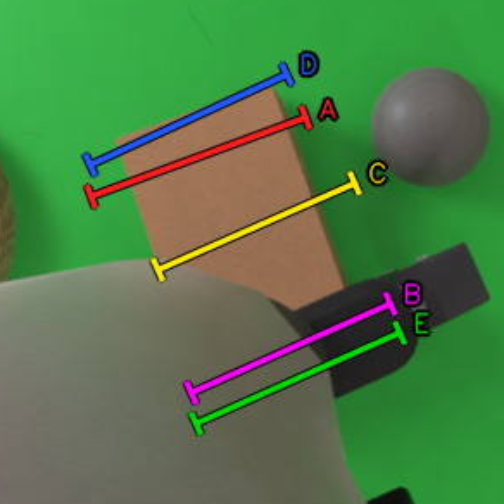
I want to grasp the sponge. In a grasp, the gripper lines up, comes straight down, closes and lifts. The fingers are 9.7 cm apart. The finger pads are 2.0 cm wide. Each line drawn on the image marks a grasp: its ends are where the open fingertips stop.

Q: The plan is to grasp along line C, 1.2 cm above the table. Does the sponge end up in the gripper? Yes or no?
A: Yes
